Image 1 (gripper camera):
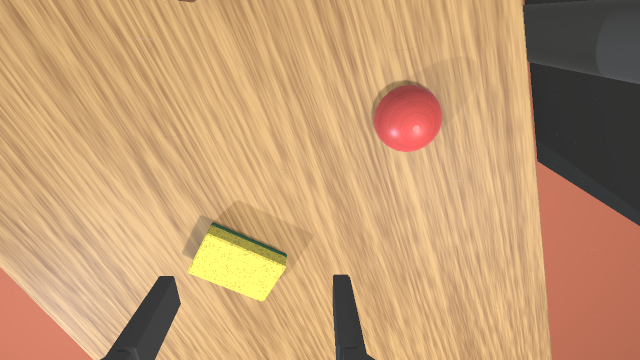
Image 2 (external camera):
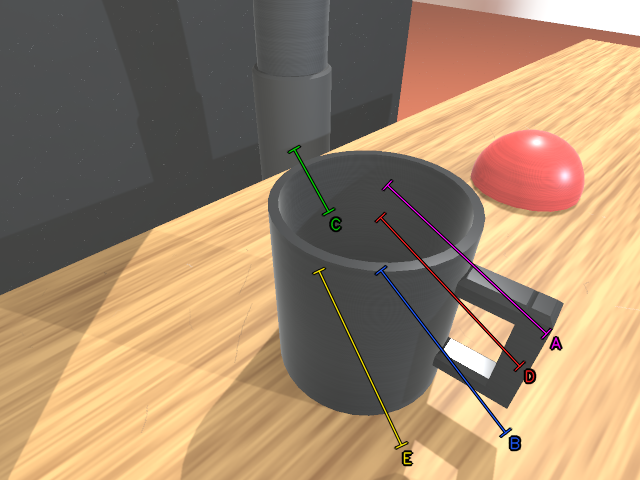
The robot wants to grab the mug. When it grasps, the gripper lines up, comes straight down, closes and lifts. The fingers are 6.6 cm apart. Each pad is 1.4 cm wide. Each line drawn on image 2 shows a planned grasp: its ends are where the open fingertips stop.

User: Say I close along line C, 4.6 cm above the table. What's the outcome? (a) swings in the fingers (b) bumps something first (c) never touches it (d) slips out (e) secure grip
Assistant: b
